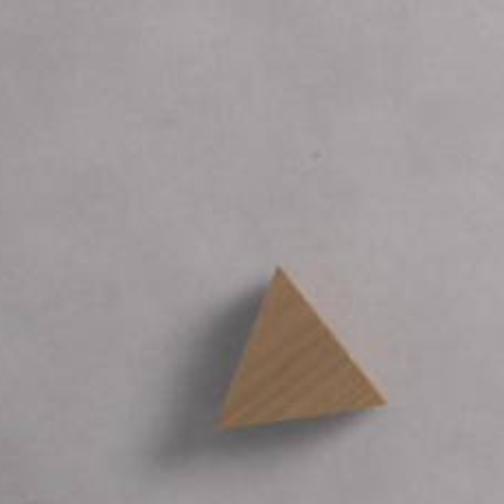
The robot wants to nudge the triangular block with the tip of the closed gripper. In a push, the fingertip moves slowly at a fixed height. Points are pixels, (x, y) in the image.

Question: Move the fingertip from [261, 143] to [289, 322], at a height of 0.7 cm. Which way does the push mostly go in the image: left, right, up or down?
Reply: down

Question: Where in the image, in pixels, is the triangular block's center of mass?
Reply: [295, 367]

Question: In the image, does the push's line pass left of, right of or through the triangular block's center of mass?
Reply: Through it

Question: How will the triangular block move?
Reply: It slides along with almost no turn.
